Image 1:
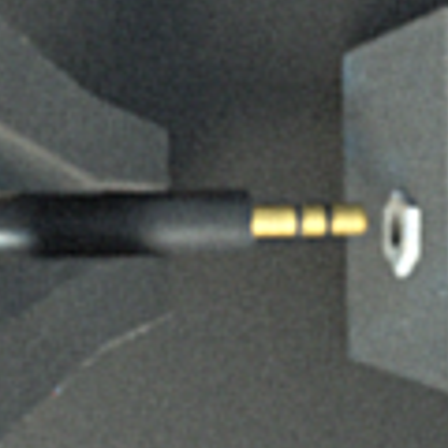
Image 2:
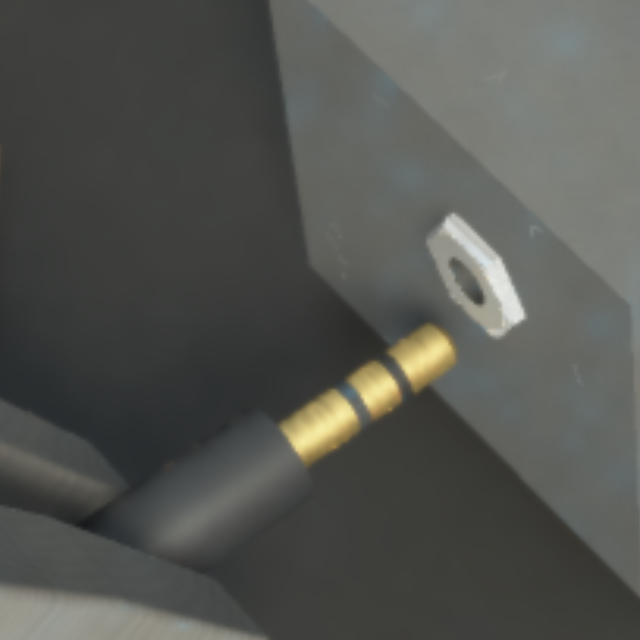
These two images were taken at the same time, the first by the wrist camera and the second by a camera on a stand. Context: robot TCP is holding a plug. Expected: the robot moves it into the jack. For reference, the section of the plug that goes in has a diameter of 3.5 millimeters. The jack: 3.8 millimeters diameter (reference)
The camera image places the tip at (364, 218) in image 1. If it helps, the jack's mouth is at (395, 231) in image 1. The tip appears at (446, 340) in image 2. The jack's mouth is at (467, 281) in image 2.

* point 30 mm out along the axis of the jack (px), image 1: (126, 238)
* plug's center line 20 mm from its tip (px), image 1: (195, 222)
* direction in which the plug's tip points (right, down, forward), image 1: [0.98, -0.03, 0.21]
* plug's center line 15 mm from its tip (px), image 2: (268, 461)
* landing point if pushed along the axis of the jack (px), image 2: (460, 331)
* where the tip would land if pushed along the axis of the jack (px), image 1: (374, 218)

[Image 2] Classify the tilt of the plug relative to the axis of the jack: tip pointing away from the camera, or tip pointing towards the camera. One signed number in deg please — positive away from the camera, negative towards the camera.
-1

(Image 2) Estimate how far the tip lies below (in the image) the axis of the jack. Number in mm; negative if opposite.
2.5

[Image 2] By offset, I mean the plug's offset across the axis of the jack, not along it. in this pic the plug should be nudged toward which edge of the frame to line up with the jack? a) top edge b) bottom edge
a

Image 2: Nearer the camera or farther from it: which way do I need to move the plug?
Nearer the camera.

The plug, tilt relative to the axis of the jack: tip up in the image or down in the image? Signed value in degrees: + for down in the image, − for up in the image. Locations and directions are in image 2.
0

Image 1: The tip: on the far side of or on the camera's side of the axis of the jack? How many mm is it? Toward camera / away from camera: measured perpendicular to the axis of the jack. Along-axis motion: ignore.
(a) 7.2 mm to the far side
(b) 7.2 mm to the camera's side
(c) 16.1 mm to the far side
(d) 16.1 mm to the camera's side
a

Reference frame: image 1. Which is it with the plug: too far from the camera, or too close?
Too far from the camera, 7.2 mm.

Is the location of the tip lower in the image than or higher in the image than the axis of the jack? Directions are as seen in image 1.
higher
